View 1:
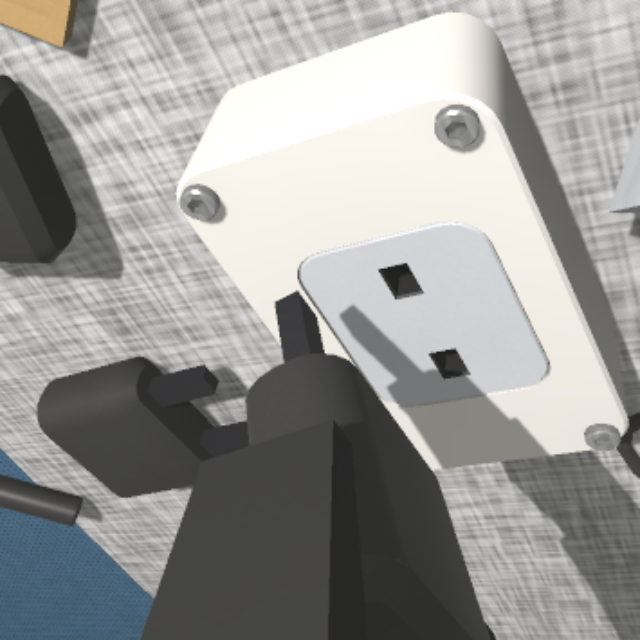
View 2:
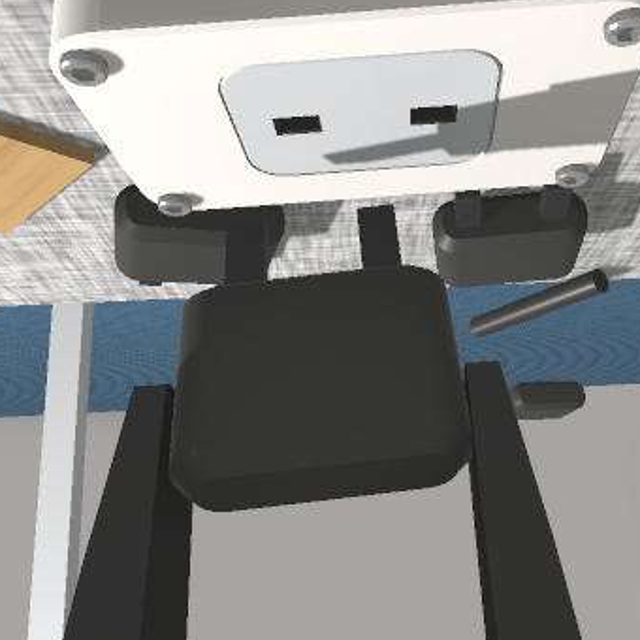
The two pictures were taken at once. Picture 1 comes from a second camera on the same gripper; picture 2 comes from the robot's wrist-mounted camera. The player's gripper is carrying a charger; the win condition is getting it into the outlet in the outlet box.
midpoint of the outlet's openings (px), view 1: (426, 324)
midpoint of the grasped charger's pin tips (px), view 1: (327, 349)
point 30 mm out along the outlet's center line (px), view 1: (411, 486)
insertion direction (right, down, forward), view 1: [0.14, -0.60, 0.79]
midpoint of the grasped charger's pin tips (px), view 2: (311, 219)
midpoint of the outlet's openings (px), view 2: (365, 120)
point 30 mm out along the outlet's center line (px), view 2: (376, 295)
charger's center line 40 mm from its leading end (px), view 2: (321, 422)
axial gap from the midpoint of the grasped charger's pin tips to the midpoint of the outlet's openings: 11.3 mm
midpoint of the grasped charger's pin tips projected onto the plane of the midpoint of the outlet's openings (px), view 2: (309, 161)
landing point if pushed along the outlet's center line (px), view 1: (338, 297)

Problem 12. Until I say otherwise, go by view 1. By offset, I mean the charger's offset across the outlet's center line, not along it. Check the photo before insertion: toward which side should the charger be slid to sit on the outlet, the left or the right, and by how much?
The right, 15.7 mm

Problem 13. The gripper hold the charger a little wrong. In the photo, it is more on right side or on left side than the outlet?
Left side

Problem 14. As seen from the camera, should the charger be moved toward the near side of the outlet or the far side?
far

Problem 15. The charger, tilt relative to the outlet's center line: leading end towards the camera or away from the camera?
away

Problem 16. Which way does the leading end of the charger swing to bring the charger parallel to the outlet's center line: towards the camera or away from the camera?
towards

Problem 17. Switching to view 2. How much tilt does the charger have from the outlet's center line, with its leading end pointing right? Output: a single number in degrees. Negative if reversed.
-1
